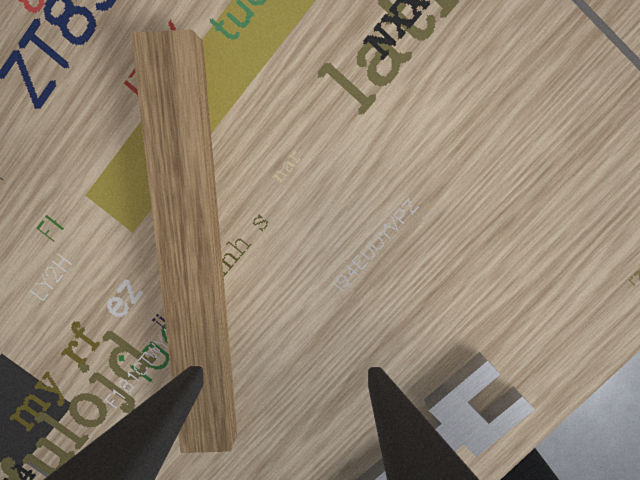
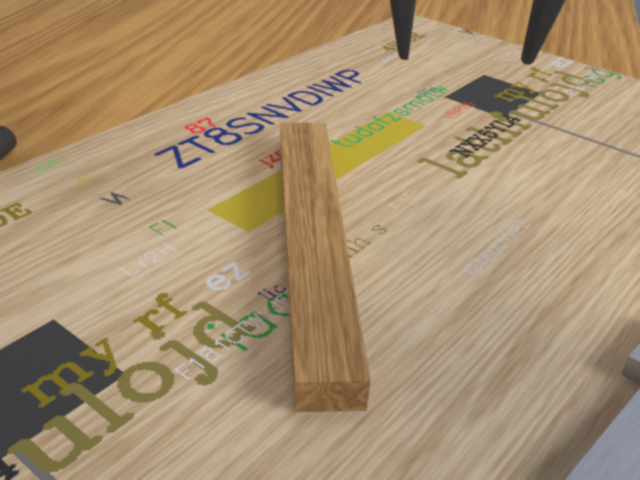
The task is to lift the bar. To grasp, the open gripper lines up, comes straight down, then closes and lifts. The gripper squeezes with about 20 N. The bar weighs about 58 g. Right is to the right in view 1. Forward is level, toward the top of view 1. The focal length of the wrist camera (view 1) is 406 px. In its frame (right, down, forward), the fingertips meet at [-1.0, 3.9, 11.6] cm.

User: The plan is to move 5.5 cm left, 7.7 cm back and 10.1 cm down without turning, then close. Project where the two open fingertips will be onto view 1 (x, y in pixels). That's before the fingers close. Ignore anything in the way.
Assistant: [165, 408] and [248, 409]

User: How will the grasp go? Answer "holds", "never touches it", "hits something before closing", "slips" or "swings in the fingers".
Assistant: holds
